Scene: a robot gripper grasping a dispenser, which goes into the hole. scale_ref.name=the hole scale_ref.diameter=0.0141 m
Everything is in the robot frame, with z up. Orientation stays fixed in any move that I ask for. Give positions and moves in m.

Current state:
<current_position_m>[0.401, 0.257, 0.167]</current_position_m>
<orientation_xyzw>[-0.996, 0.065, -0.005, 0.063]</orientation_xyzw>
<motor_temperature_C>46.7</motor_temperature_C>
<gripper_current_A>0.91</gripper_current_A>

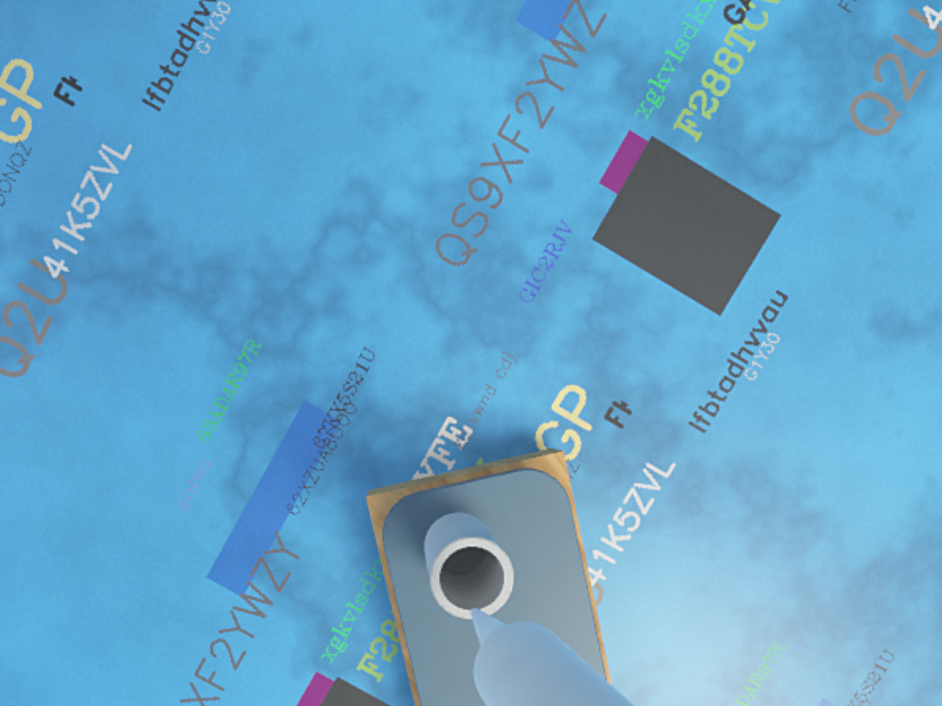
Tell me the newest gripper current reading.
0.91 A
